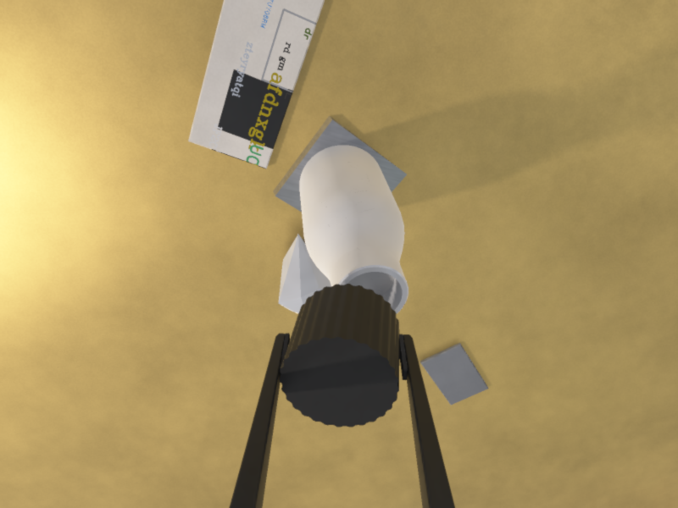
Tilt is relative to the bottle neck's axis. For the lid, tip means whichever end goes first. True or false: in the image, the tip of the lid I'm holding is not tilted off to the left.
True
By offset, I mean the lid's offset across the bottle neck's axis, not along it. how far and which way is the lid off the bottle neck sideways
9.8 mm left
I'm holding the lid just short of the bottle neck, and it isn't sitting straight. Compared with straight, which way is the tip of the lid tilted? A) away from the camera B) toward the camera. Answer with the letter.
A
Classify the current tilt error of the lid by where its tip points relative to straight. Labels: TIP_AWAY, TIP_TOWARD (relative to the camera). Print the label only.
TIP_AWAY
